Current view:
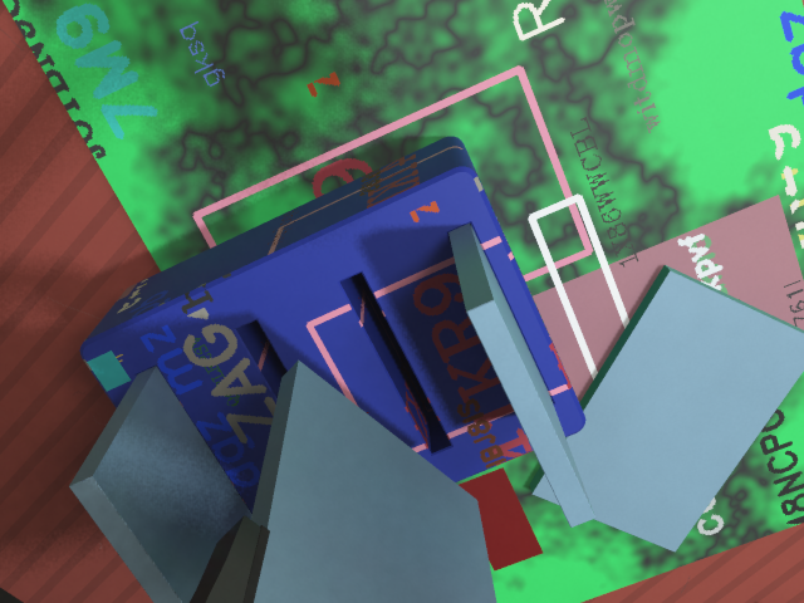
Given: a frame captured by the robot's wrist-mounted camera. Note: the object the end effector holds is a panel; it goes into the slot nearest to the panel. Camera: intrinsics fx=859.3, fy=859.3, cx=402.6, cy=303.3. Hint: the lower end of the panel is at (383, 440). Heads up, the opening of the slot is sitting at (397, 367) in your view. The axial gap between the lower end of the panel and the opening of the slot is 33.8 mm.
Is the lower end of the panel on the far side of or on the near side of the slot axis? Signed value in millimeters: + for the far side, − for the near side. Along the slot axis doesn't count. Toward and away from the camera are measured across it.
3

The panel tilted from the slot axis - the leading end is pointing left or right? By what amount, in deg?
1° left

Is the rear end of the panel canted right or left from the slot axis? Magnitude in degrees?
1° right

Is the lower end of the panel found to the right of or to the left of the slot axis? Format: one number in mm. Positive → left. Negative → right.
4

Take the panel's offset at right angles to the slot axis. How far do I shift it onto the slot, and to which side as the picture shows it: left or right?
4 mm to the right

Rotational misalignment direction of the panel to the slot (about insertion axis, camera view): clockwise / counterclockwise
counterclockwise
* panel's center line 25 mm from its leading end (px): (384, 500)
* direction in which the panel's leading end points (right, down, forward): [-0.03, -0.38, 0.93]
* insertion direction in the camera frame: [-0.02, -0.37, 0.93]
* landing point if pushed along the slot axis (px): (383, 378)
